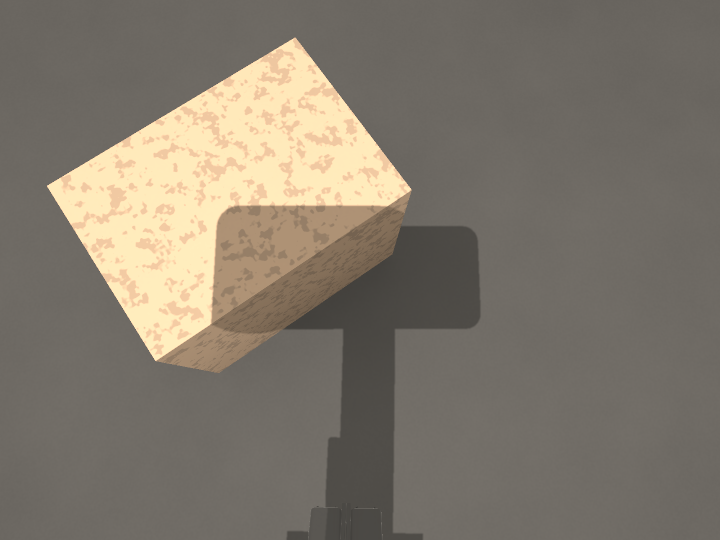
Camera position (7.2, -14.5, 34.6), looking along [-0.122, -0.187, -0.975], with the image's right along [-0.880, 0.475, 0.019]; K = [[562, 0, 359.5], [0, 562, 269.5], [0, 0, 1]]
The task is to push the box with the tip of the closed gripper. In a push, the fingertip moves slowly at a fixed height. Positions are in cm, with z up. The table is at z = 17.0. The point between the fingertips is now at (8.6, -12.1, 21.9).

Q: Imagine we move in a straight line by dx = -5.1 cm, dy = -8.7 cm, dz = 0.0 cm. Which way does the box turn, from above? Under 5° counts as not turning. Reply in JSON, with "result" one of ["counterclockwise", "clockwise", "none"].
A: {"result": "counterclockwise"}
